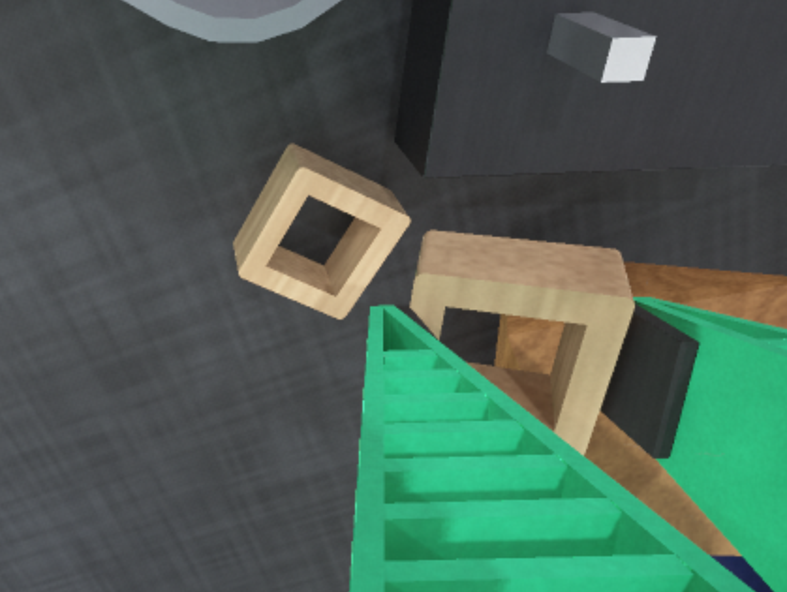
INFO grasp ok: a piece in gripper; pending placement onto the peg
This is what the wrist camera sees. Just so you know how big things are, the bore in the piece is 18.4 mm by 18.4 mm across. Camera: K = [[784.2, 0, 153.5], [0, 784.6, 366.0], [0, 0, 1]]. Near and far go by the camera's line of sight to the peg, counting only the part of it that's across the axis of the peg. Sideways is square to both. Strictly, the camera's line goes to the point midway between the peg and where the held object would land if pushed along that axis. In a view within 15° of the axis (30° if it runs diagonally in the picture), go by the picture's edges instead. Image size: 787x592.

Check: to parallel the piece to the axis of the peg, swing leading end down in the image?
yes

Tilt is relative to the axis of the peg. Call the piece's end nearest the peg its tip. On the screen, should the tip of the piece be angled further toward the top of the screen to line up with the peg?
No

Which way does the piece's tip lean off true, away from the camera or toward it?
Away

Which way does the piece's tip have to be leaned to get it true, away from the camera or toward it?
Toward

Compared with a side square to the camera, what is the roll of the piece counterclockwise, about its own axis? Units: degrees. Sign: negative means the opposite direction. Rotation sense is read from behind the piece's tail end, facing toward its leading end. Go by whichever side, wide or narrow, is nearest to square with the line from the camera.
-10

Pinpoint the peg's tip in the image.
[628, 59]

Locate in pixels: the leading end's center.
[501, 318]

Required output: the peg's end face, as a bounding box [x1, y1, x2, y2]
[601, 36, 656, 82]

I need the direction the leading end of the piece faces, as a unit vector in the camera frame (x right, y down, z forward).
[0.35, -0.53, 0.77]

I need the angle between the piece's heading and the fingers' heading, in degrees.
22 deg

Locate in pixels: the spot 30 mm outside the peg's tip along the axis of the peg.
[748, 114]

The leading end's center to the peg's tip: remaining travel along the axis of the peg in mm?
18.9 mm

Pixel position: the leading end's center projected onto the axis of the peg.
[697, 91]

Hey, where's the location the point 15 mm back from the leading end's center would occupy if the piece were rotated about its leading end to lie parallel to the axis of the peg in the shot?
[538, 369]

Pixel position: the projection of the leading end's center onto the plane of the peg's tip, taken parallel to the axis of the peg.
[463, 266]

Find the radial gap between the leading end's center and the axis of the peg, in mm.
40.1 mm
